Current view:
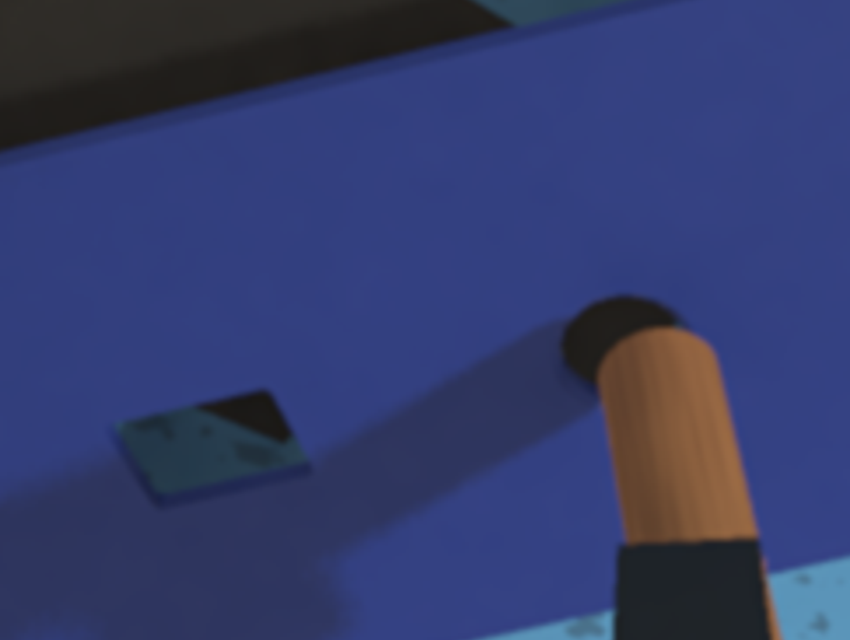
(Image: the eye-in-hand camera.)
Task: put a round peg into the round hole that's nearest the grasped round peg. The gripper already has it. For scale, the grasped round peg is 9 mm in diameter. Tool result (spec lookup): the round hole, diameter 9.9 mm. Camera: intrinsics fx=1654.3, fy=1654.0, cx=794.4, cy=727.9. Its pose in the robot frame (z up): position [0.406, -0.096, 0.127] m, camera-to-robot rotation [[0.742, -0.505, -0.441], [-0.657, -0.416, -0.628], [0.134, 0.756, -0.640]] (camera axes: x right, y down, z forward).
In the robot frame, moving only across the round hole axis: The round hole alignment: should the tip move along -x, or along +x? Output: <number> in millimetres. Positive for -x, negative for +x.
+3.3
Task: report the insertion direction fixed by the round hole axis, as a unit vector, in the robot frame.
[0.00, 0.00, -1.00]
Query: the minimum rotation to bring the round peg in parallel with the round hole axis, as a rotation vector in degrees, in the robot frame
[-5, 1, 0]
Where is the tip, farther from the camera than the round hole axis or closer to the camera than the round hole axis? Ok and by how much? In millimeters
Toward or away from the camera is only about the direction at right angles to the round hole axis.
Closer, 2.4 mm
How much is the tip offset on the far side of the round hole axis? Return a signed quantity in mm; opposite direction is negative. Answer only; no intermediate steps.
-2.4
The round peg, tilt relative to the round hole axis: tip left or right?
Left
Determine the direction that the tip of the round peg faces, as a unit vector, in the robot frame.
[0.01, 0.09, -1.00]
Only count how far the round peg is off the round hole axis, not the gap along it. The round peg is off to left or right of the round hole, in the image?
Right
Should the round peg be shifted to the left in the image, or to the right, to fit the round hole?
It should be shifted to the left.
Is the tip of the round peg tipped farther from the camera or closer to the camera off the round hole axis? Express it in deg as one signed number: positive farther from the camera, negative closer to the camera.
-4
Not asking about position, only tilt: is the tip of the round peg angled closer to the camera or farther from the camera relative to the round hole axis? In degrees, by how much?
Closer, 4°
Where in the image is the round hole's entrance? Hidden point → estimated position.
[624, 355]
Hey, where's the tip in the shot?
[657, 367]
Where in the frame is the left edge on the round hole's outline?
[561, 361]
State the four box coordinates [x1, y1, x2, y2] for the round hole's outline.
[560, 301, 687, 405]
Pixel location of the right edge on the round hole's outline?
[687, 348]
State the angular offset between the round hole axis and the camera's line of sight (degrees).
37°
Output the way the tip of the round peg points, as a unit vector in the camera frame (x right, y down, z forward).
[-0.18, -0.80, 0.57]
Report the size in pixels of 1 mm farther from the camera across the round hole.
10.5
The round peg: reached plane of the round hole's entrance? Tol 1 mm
No
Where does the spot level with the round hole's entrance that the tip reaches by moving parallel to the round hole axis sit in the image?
[652, 326]
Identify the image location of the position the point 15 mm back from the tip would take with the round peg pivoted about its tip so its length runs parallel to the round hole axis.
[674, 501]
